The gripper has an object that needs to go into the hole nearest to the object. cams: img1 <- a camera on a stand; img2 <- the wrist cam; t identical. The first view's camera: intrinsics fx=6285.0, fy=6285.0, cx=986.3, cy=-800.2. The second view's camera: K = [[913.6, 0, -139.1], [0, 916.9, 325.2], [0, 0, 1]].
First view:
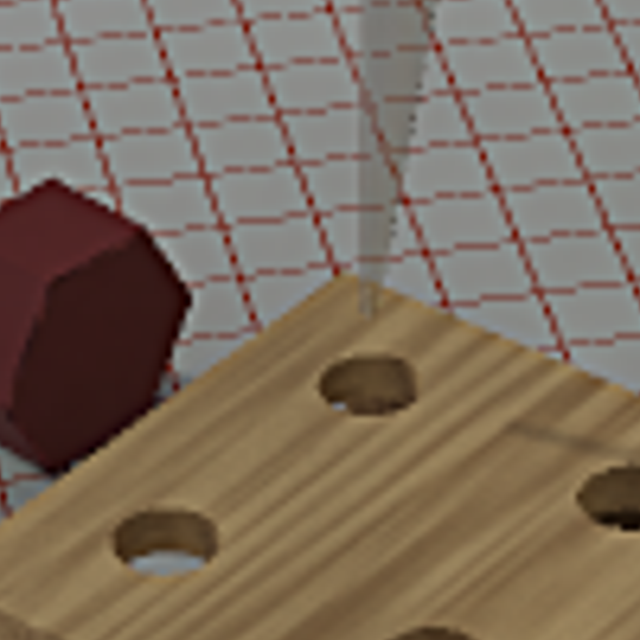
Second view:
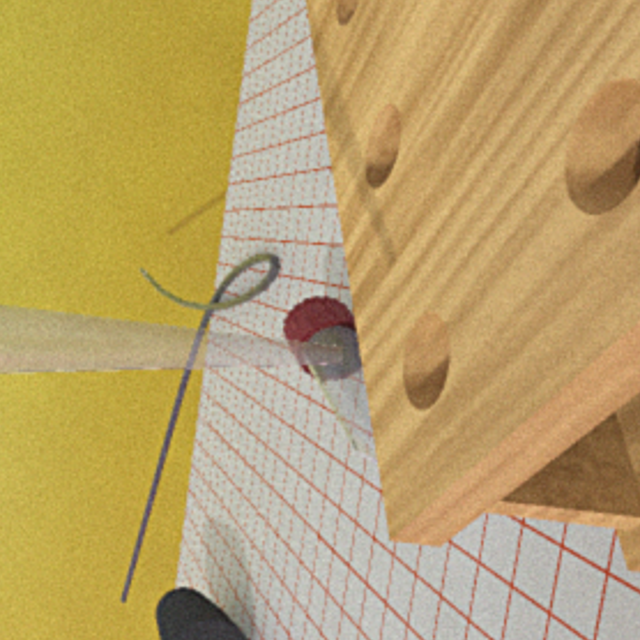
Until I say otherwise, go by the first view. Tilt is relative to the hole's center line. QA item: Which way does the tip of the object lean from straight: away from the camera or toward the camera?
The tip leans 5° toward the camera.
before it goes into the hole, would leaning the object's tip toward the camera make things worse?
yes
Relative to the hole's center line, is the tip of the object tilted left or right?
Left
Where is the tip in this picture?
(368, 311)
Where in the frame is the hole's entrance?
(370, 384)
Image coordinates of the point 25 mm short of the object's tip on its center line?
(391, 68)
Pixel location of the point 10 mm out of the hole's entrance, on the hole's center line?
(371, 294)
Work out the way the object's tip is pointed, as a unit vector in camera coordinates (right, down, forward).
[-0.11, 0.94, 0.32]
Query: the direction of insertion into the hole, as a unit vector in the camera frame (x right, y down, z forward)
[-0.04, 0.91, 0.41]
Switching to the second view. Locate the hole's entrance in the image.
(425, 361)
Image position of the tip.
(341, 355)
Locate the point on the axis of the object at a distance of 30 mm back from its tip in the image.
(38, 340)
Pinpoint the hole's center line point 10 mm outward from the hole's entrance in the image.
(319, 350)
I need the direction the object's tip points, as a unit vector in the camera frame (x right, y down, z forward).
[0.97, 0.04, -0.24]
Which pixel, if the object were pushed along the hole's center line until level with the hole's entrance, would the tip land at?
(425, 363)
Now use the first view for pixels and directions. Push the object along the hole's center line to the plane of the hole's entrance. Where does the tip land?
(368, 383)
